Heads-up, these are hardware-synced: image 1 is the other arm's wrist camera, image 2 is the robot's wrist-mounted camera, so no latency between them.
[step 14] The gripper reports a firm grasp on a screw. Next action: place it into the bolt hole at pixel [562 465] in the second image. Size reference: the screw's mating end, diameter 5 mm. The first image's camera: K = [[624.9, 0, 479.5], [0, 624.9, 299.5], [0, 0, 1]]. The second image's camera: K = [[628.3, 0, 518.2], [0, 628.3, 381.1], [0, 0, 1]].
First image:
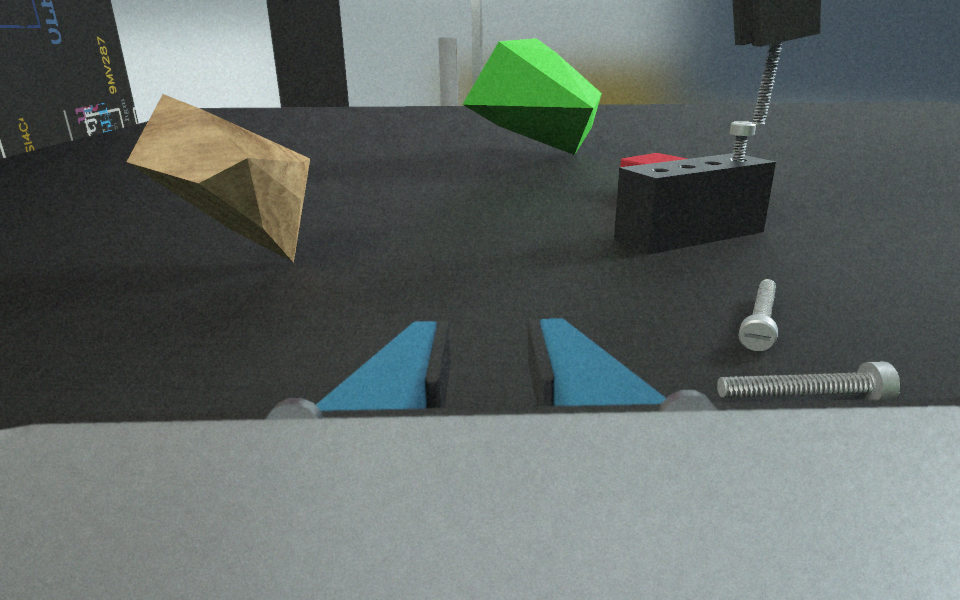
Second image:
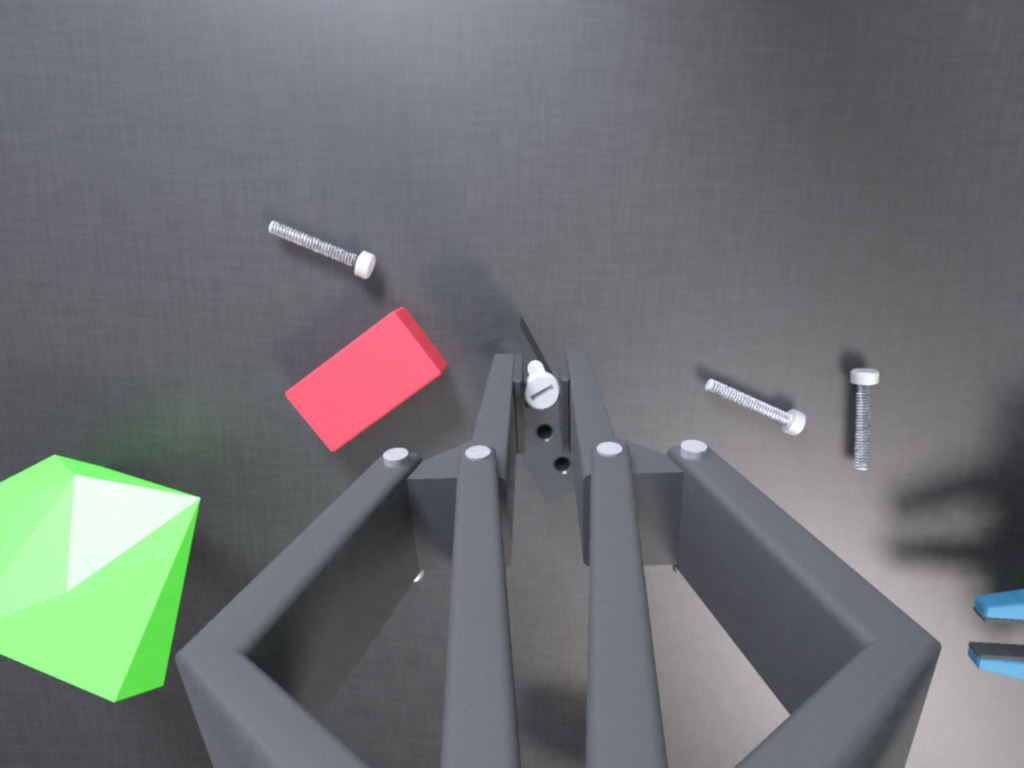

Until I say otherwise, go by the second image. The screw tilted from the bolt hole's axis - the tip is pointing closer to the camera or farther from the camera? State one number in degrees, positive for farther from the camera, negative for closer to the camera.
+2

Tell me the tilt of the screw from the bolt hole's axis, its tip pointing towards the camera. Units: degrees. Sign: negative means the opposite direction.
-2

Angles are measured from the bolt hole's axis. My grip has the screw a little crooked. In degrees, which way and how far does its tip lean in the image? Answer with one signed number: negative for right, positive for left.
3°

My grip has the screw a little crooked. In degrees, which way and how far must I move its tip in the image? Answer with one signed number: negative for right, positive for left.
-3°

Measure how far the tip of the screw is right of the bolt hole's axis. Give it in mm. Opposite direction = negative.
-6.8

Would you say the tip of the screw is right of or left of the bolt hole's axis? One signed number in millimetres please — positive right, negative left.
-6.8

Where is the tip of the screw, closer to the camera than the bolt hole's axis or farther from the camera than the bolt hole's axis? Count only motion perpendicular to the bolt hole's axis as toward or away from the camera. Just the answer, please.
Closer

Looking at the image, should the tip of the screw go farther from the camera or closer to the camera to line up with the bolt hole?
Farther

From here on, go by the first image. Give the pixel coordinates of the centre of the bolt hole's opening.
(659, 170)

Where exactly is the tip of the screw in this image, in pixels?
(758, 123)

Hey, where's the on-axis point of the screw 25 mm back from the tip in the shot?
(773, 55)

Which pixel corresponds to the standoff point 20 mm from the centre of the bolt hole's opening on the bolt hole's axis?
(665, 117)

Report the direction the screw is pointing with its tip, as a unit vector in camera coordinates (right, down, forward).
[-0.02, 0.90, 0.44]

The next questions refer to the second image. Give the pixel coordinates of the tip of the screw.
(535, 368)

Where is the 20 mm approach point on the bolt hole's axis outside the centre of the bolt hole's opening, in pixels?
(564, 486)

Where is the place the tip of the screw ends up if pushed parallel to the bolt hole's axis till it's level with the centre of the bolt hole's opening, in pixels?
(535, 358)

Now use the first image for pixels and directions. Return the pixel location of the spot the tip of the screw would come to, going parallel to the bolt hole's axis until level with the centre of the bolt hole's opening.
(751, 164)
